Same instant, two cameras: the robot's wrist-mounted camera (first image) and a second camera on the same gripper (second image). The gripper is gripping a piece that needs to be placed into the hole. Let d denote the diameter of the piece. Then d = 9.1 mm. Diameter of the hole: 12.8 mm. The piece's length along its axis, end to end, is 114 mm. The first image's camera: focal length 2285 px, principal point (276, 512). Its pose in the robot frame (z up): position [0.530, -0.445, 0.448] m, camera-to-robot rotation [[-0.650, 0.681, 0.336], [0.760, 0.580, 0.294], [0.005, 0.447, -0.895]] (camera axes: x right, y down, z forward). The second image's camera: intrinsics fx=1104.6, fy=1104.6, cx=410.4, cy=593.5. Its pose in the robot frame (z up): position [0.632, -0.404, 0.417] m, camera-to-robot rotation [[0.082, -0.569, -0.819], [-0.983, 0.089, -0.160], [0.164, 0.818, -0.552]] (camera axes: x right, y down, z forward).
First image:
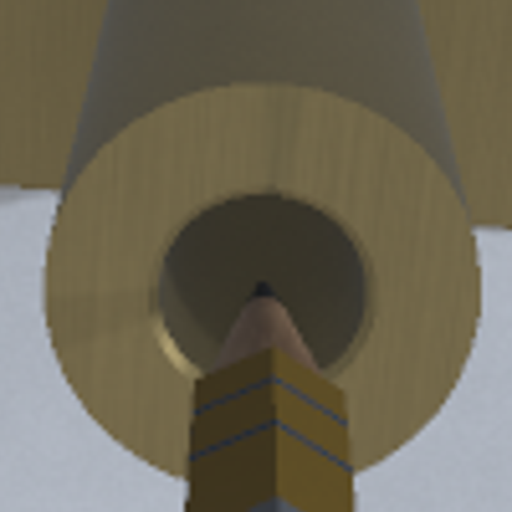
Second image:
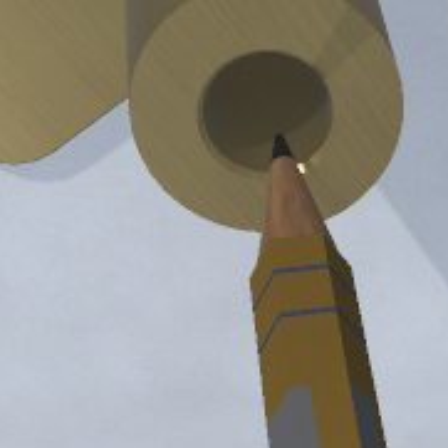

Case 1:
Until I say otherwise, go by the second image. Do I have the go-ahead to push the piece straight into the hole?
Yes. It's lined up and straight, so slide it straight in.
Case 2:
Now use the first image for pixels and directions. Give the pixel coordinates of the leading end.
(263, 288)
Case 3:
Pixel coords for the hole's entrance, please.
(262, 297)
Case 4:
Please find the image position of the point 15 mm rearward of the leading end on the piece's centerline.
(265, 387)
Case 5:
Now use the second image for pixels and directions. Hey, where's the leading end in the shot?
(279, 138)
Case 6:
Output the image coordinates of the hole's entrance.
(269, 118)
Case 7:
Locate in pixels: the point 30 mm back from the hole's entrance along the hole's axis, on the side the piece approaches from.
(303, 328)
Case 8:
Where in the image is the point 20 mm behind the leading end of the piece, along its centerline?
(300, 272)
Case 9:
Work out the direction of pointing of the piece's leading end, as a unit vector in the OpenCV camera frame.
[-0.16, -0.82, 0.55]
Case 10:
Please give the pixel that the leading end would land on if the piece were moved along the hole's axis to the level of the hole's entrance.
(277, 127)
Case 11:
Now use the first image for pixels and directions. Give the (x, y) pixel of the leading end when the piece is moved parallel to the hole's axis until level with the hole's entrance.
(263, 278)
